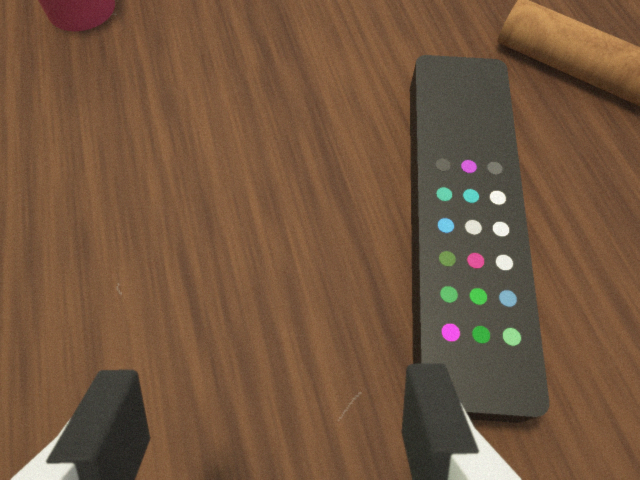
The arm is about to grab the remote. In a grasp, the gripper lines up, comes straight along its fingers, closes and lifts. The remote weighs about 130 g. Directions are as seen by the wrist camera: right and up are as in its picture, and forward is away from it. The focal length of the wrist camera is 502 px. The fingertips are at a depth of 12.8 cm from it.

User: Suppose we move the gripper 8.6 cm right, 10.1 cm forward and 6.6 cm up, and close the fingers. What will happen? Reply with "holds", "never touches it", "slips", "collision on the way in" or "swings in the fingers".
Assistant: holds
